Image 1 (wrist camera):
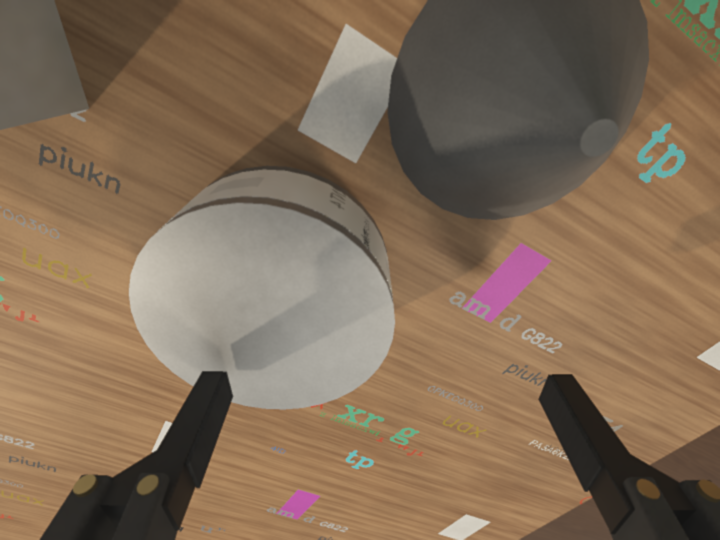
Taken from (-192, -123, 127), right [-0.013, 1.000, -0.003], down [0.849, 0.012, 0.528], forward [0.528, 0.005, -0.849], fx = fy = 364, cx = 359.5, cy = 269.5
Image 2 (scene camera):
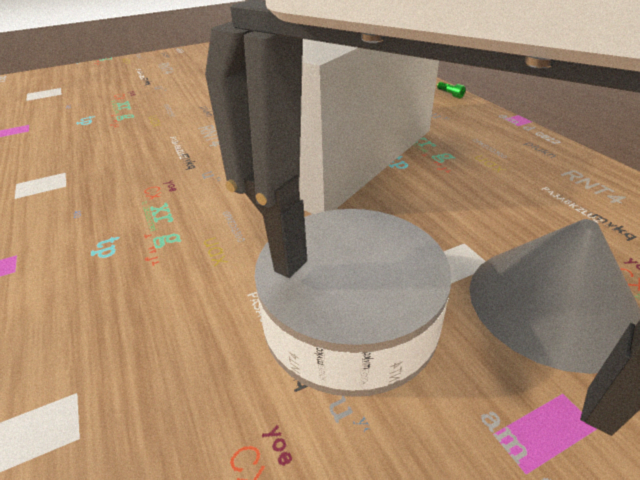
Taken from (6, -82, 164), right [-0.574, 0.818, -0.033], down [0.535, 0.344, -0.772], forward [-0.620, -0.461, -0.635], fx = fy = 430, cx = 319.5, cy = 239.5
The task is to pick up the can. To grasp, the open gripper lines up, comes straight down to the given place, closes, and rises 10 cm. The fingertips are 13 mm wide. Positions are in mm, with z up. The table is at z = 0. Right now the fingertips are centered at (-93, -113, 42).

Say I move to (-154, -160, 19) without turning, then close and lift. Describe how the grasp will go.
It slips out as the fingers close.

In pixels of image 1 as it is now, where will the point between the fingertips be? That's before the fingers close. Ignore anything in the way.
(241, 189)

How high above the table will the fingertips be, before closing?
19 mm

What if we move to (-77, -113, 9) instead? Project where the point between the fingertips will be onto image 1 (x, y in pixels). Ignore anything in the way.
(380, 351)

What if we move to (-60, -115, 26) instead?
(375, 408)

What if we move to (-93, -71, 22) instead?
(492, 346)

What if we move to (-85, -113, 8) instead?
(381, 336)

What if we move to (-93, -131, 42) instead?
(335, 384)

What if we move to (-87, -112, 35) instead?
(387, 382)

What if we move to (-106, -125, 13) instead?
(352, 304)

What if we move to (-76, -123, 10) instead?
(358, 354)
